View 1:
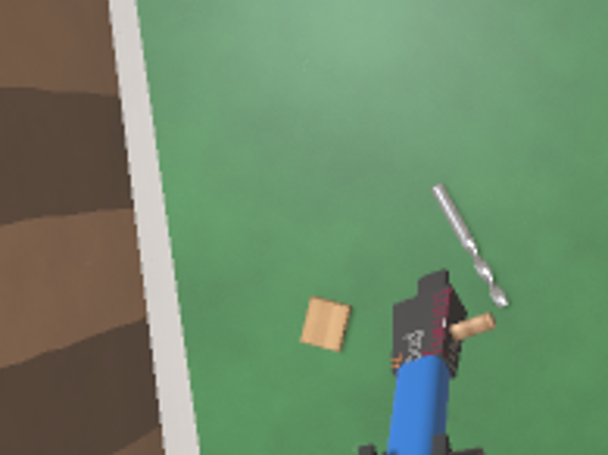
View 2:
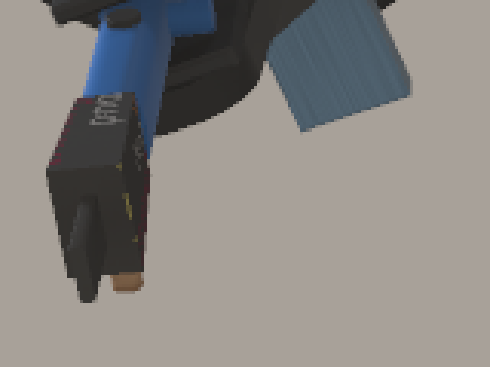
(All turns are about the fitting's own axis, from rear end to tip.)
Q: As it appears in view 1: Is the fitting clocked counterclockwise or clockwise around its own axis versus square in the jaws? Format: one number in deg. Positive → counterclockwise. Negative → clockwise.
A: 14
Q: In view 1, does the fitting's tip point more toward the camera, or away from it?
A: Away
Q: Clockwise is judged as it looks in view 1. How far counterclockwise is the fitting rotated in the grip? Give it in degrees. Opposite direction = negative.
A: 14
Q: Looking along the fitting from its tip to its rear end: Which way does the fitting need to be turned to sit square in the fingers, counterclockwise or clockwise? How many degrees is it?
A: Counterclockwise, 14°
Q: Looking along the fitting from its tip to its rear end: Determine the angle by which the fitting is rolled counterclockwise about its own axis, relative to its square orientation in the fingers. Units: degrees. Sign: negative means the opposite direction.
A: -14
